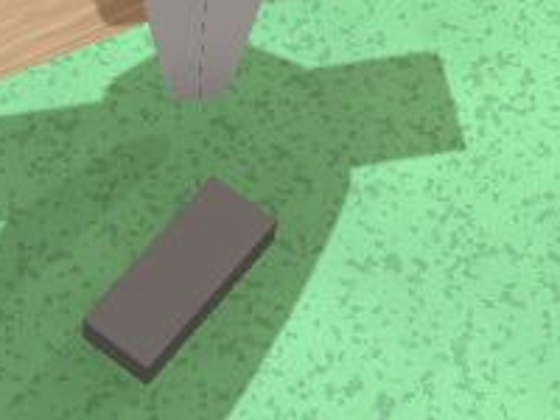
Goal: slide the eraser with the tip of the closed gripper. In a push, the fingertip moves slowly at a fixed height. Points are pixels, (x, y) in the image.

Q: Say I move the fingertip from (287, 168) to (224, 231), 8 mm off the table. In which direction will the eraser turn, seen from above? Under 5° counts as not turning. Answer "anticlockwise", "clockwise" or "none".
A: none
